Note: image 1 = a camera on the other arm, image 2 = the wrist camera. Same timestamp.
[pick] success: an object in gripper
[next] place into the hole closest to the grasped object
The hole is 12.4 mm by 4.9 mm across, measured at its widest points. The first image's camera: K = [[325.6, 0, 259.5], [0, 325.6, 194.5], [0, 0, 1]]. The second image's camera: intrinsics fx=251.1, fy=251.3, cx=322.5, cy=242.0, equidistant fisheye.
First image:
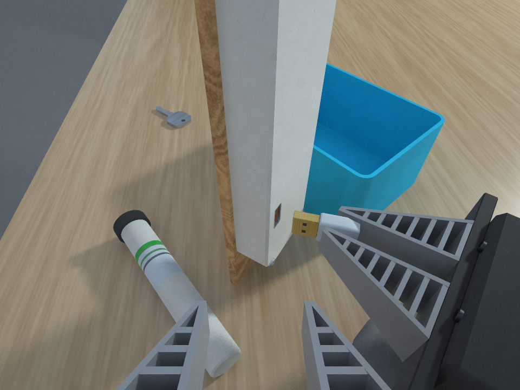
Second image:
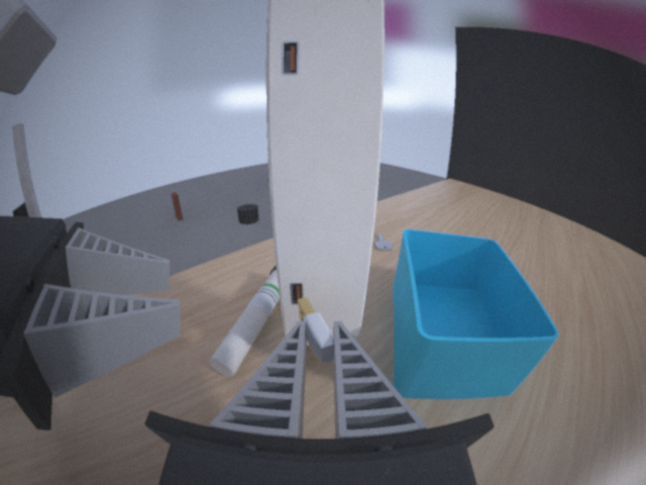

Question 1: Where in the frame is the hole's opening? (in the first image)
(277, 215)
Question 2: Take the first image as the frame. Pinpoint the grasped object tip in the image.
(292, 221)
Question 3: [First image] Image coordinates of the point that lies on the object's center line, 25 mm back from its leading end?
(346, 232)
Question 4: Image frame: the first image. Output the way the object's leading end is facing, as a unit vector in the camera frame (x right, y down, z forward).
[-0.97, -0.18, 0.17]
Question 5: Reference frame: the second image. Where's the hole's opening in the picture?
(296, 294)
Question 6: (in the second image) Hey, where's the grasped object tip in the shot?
(302, 307)
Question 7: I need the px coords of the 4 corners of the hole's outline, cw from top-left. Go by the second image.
(291, 284), (301, 283), (302, 303), (292, 303)
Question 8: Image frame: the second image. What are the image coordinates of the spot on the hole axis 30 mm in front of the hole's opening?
(297, 341)
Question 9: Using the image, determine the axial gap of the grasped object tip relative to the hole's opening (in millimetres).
6.9 mm
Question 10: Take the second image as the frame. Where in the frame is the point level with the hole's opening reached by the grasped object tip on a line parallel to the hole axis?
(302, 298)
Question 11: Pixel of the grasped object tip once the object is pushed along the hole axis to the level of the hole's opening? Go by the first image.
(279, 215)
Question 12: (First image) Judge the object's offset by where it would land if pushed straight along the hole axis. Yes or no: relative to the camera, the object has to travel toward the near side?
Yes
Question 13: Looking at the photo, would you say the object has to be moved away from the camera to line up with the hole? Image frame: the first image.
No
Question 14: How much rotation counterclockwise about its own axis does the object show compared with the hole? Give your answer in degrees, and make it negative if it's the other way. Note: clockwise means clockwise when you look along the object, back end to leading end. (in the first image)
+1
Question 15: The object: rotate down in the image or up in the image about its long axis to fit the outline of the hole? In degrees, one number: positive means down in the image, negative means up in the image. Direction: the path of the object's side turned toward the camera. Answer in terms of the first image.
-1
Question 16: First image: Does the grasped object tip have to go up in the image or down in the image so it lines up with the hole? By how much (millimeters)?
down, 0.5 mm
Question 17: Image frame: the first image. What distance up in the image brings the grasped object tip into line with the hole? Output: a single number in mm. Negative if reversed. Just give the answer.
-0.5
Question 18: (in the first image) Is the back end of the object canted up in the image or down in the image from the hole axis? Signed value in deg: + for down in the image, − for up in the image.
-14
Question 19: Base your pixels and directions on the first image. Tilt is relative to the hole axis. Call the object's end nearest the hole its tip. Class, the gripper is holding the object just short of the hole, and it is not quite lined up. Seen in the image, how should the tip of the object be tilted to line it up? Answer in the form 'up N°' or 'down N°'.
up 14°
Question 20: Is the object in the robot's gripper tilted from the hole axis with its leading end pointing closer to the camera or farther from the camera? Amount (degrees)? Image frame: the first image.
closer, 10 degrees
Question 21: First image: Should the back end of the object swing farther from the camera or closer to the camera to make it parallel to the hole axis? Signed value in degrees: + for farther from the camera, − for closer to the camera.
-10
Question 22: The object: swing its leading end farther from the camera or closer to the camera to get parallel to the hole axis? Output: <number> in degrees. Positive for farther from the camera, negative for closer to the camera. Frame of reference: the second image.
-1
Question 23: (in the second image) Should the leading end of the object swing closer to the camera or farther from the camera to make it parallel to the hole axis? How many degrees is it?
closer, 1 degree
